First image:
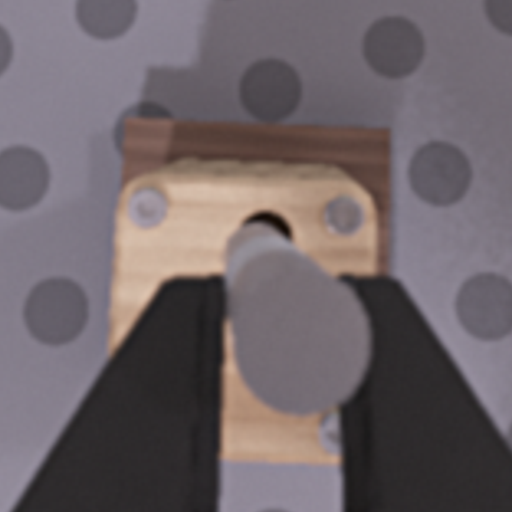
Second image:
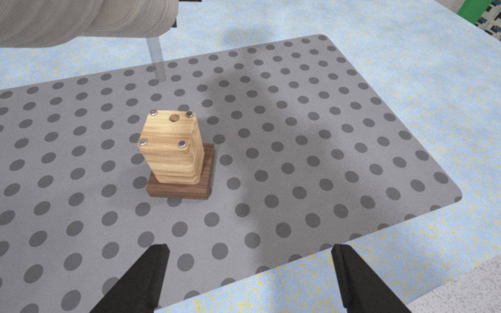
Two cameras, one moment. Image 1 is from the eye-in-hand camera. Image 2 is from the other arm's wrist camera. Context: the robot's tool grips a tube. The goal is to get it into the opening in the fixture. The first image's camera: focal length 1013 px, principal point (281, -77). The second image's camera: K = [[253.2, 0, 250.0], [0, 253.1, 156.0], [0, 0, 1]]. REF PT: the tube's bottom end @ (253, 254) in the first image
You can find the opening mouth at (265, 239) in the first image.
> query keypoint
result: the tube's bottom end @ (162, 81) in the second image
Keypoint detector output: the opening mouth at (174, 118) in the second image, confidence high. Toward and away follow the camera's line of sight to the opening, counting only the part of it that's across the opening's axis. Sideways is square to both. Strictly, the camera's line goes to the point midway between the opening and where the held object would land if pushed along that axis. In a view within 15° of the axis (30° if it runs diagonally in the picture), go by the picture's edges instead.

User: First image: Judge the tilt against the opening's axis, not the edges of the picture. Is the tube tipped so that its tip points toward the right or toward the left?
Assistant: Its tip points toward the left.
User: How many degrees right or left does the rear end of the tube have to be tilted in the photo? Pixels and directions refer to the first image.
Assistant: 4° left.
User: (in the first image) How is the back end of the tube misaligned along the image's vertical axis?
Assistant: Tilted up
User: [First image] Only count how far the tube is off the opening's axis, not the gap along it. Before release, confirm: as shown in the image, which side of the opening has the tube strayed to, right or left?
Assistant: Left
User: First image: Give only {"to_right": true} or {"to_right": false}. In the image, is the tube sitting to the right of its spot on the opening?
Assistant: {"to_right": false}
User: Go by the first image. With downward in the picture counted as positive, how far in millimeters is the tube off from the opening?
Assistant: -2.7 mm
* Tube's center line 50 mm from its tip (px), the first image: (276, 295)
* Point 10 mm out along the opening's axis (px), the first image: (264, 247)
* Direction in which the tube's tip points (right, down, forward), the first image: [-0.06, 0.25, 0.97]
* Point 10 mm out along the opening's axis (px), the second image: (171, 110)
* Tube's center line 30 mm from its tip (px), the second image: (153, 45)
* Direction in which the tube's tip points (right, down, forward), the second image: [-0.08, 0.60, 0.79]
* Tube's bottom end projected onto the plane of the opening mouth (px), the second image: (173, 115)
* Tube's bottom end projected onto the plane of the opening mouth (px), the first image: (259, 223)
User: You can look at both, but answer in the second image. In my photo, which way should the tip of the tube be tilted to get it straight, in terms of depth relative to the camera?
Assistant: Away from the camera
